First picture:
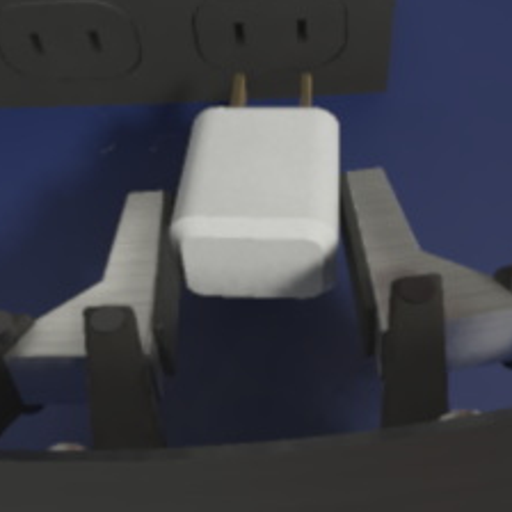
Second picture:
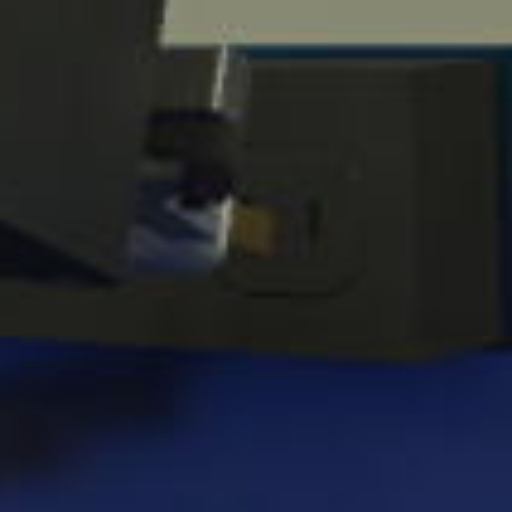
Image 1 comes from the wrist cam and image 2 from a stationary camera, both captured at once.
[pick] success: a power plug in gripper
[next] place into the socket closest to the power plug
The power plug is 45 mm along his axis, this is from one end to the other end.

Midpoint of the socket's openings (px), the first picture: (270, 32)
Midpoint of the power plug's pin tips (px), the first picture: (273, 85)
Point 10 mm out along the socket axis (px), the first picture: (272, 70)
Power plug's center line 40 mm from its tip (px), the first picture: (256, 241)
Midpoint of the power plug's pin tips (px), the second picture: (237, 232)
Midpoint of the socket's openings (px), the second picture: (281, 220)
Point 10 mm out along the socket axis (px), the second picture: (246, 226)
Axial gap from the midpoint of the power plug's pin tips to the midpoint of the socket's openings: 13 mm
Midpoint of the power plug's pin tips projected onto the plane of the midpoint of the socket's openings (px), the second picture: (282, 224)
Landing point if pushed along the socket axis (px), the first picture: (272, 34)
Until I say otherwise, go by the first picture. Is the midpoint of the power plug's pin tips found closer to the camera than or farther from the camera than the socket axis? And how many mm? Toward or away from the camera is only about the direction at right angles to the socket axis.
Farther, 1 mm
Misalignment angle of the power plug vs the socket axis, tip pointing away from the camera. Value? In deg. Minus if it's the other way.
14
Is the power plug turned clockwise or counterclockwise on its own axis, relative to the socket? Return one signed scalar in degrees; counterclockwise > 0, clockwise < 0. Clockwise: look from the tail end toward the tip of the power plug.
0
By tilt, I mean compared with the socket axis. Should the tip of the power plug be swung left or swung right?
It should be swung left.
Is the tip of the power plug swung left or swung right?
It's swung right.
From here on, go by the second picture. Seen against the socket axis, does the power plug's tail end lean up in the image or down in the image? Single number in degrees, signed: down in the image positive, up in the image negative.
-15
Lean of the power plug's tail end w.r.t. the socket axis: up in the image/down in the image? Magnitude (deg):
Up, 15 degrees
